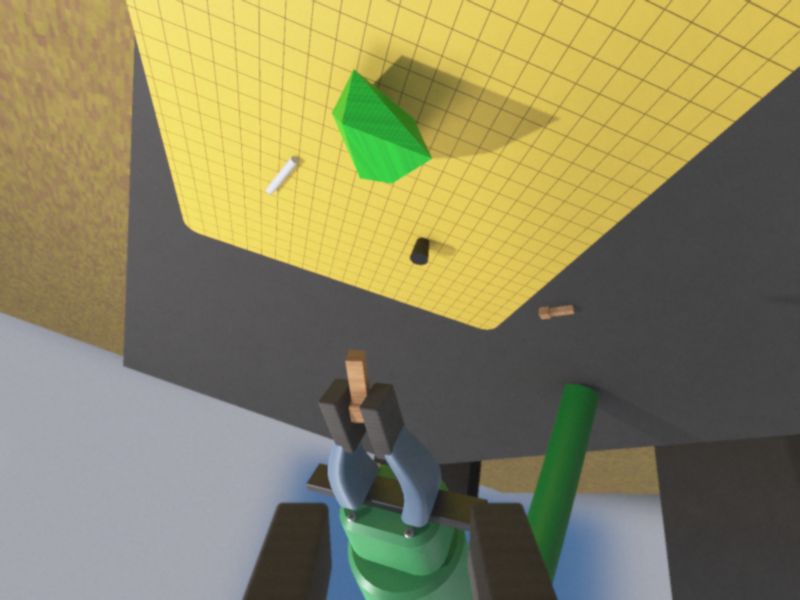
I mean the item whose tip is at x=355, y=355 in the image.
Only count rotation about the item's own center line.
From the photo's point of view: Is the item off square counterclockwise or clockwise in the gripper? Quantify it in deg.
counterclockwise, 15.8 deg
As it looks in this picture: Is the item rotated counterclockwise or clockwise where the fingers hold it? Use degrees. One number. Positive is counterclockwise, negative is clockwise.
+15.8
